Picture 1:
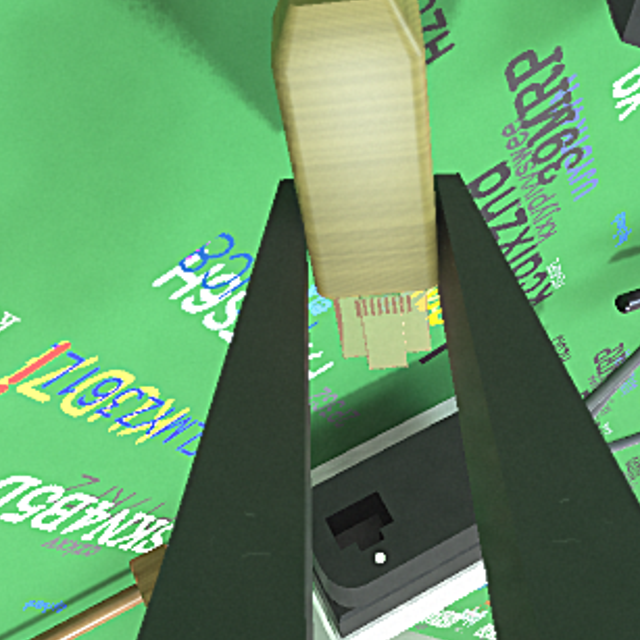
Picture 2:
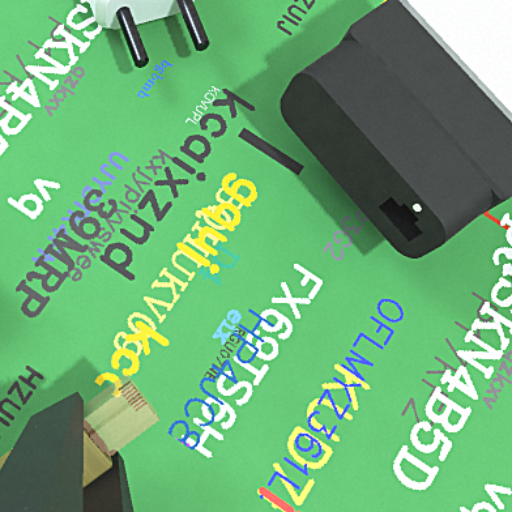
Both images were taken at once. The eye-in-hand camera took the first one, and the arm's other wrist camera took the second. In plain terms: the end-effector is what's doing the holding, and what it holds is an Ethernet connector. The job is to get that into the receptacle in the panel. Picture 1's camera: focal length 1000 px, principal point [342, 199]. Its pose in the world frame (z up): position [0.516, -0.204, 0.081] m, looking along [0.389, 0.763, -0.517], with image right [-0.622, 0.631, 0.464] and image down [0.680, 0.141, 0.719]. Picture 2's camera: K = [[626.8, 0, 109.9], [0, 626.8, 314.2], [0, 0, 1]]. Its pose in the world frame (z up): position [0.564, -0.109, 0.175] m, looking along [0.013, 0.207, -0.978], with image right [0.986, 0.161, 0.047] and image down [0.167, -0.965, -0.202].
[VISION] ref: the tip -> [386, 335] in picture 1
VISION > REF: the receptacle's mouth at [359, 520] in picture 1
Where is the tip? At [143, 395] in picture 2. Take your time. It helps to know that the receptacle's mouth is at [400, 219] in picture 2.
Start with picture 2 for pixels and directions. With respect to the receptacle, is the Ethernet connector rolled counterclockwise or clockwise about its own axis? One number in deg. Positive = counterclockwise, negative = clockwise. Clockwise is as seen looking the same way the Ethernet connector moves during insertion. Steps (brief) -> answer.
Across its tip, its midline runs from [129, 378] to [157, 413]
Matched to the receptacle, that would run from [128, 375] to [158, 416]
So it's rolled about 25° clockwise
Answer: -25
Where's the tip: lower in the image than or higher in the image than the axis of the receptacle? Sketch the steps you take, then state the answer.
Tip at [143, 395], receptacle at [400, 219]
Gap along the axis ≈ 81.0 mm
Pushed straight in, it lands at [393, 203]
Its miss has a component of 17.3 px toward the top of the picture
Scale that way ≈ 3.96 px/mm
Offset = 17.3 / 3.96 = 4.4 mm
Answer: higher
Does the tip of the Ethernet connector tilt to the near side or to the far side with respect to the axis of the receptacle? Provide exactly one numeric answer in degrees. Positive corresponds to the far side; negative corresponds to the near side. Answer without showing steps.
-11
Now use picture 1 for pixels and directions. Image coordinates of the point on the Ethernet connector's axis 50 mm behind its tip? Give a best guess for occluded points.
[345, 29]
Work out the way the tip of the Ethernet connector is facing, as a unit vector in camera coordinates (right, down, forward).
[0.11, 0.71, 0.70]
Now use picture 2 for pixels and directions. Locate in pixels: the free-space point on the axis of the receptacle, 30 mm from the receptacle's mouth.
[313, 287]
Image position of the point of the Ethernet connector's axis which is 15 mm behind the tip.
[92, 434]
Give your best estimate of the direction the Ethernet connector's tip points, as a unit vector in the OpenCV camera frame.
[0.80, -0.60, -0.04]
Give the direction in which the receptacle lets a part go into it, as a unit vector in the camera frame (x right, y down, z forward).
[0.79, -0.59, 0.16]
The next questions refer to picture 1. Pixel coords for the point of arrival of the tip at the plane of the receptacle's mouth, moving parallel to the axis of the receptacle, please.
[384, 519]
